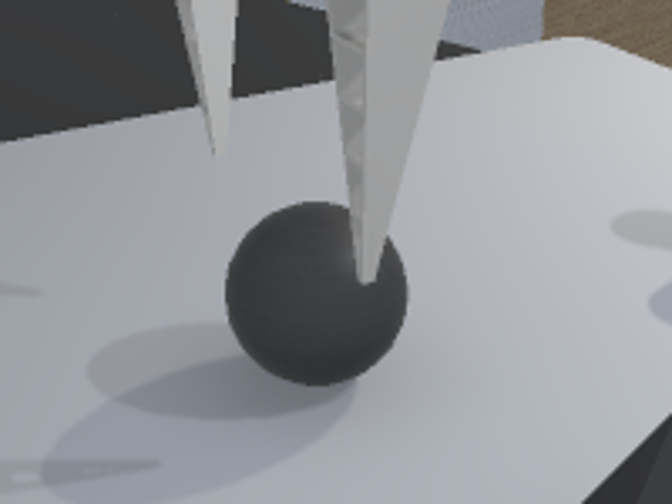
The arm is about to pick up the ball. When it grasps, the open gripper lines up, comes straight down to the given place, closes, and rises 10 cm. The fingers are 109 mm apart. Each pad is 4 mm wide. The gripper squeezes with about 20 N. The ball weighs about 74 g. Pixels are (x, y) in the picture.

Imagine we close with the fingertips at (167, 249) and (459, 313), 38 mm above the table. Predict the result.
It's held firmly, and lifts cleanly.
